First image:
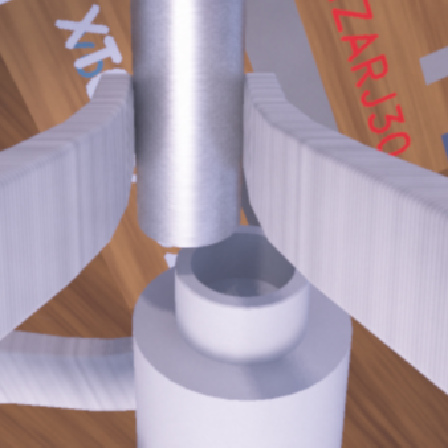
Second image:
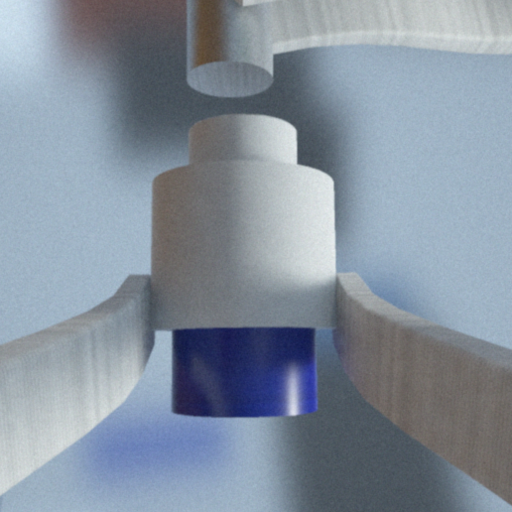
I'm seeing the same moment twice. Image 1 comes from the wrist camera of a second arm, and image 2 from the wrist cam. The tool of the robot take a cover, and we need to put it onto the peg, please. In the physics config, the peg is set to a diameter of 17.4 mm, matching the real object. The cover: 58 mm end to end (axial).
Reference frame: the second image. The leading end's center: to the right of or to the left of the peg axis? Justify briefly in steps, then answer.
Leading end at (242, 132), peg at (230, 80)
Gap along the axis ≈ 7.8 mm
Pushed straight on, it lands at (242, 98)
Its miss has a component of 12.2 px to the right
Scale that way ≈ 4.78 px/mm
Offset = 12.2 / 4.78 = 2.6 mm
Answer: Right
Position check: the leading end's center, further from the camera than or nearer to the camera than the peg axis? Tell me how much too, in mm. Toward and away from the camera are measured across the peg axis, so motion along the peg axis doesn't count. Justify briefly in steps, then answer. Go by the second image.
The second image: leading end at (242, 132), peg at (230, 80)
The first image: leading end at (242, 262), peg at (189, 216)
Let g be the gap along the axis, d the offset away from the second image's camera, and s the offset to the right in the second image
s ≈ 2.6 mm
In the second image it looks 10.8 mm out along the axis: 0.92 g + 0.4 d = 10.8
In the first image it looks 9.1 mm across the axis (right is positive): 1.0 d + 0.01 s = 9.1
Solving: g = 7.8 mm, d = 9.1 mm
Answer: Further, 9.1 mm
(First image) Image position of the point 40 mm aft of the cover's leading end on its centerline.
(238, 435)
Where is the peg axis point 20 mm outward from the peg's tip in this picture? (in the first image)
(189, 310)
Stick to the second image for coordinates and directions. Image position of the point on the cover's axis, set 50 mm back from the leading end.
(244, 368)
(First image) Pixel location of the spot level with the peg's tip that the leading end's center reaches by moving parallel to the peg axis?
(243, 224)
